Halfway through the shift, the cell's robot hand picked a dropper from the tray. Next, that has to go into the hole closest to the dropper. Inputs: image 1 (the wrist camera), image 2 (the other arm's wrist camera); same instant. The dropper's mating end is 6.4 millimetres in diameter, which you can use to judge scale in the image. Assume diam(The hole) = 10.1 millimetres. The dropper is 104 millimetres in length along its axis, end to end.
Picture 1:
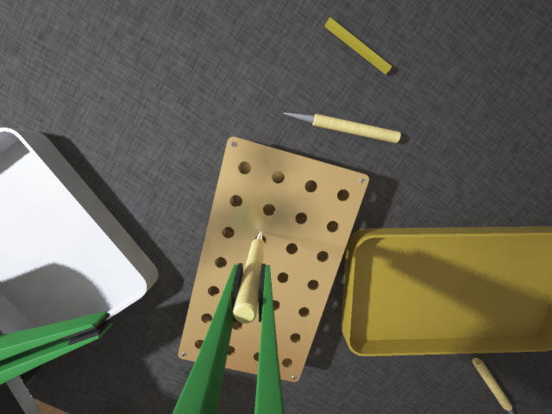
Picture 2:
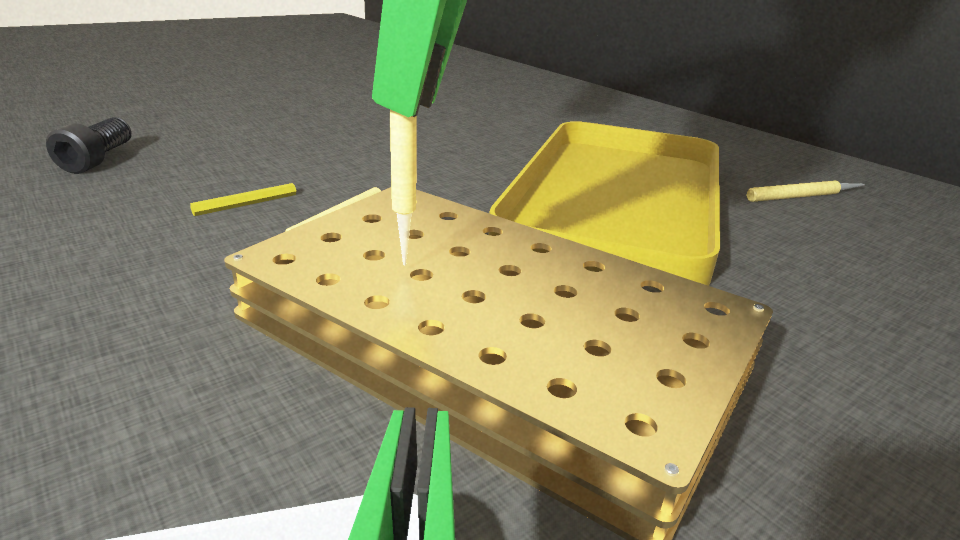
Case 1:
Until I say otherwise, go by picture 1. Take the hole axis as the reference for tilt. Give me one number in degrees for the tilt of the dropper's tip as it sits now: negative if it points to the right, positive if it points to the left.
-1.9°
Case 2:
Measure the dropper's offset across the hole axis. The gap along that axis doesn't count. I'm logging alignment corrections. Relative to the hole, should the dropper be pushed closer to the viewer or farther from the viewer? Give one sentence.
It should be pushed farther from the viewer.
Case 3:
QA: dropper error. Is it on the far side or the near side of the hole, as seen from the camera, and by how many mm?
Near side, 8.2 mm
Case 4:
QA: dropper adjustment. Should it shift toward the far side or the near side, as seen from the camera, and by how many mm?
Far side, 8.2 mm
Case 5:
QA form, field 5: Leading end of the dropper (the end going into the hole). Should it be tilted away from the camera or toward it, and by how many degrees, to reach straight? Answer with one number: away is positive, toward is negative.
1.6°
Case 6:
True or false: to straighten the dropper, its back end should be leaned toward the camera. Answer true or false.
true
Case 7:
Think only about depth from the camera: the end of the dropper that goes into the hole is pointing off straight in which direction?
Toward the camera
